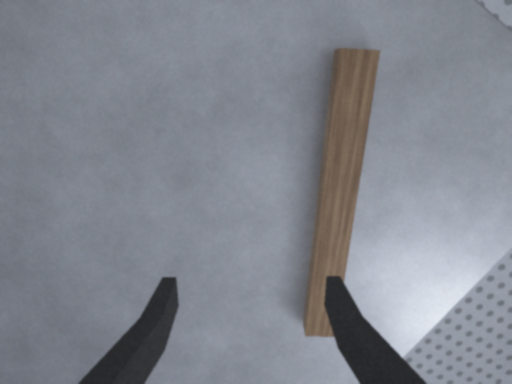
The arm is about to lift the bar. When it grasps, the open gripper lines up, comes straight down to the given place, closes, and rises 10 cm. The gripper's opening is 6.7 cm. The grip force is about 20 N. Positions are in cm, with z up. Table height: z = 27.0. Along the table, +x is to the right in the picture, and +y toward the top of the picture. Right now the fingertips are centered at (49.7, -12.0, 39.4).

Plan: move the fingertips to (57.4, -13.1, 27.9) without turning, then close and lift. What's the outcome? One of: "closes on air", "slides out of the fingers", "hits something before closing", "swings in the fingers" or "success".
success
